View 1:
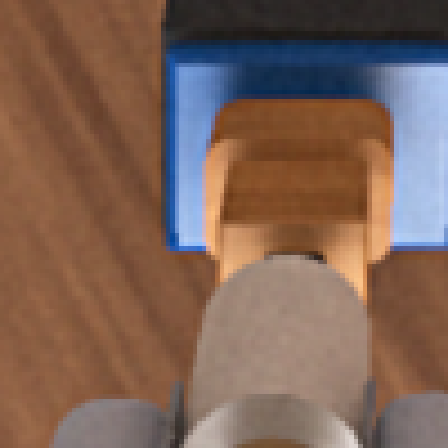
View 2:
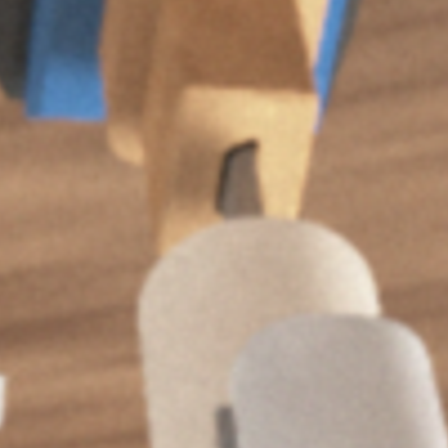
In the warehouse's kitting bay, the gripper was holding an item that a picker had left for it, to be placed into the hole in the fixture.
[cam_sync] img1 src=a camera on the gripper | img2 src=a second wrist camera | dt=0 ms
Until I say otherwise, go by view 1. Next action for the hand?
It's lined up and straight, so push it straight in.

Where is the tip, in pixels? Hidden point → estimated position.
[292, 265]

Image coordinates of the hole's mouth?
[292, 264]

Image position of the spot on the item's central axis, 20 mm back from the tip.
[278, 399]

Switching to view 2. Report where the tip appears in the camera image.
[235, 183]

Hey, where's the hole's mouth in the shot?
[235, 181]

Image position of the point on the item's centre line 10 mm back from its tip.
[254, 301]

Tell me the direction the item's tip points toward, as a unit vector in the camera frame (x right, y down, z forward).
[0.00, -0.62, 0.78]

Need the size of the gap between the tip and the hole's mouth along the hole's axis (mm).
0.2 mm

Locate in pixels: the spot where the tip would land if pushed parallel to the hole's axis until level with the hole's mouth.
[235, 181]

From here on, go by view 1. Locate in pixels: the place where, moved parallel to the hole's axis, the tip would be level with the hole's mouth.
[292, 264]
